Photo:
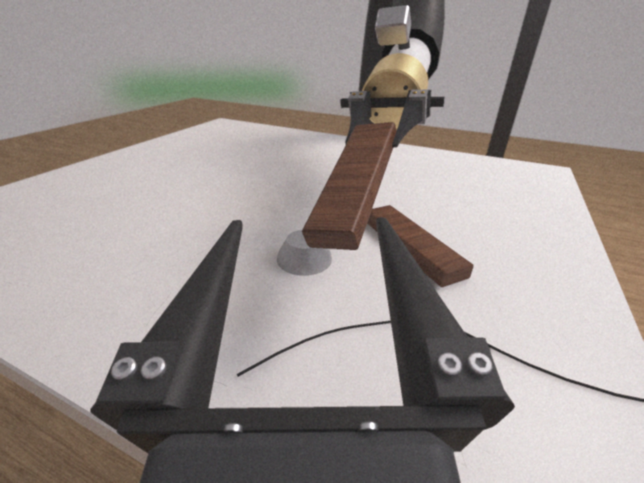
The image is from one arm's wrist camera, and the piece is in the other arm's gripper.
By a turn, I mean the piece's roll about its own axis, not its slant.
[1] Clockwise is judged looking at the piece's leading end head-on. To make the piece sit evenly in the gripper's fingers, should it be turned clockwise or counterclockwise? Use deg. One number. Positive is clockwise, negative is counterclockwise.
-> +6
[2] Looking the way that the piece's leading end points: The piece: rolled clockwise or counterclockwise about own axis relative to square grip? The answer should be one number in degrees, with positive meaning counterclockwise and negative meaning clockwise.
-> -6
